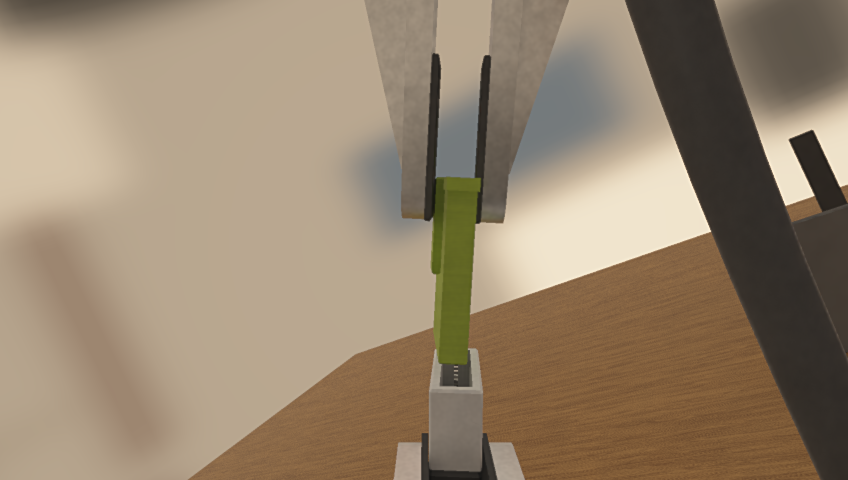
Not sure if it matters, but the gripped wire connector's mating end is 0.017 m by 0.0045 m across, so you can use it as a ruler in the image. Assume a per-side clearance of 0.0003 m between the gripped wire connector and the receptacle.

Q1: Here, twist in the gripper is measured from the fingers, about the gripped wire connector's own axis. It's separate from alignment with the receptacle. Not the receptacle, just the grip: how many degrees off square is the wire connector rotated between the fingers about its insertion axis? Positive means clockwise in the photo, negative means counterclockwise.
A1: -5°
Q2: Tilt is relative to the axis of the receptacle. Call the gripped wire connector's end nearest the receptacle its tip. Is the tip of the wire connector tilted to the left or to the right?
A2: The tip is tilted to the left.
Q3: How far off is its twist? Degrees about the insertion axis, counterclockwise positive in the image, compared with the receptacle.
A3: +5
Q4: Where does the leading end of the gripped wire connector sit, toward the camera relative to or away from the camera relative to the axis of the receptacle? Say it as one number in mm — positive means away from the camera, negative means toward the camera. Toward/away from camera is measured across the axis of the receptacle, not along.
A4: 1.7
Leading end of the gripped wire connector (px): (448, 347)
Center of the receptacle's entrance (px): (456, 366)
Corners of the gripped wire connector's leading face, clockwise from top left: (433, 332), (456, 333), (467, 365), (438, 364)
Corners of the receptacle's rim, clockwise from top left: (442, 349), (469, 350), (472, 387), (439, 386)
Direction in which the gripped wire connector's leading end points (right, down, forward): [-0.05, 0.99, 0.11]
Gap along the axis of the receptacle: 2.7 mm
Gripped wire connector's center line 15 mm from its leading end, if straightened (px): (449, 261)
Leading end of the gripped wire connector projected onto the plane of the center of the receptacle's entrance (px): (448, 362)
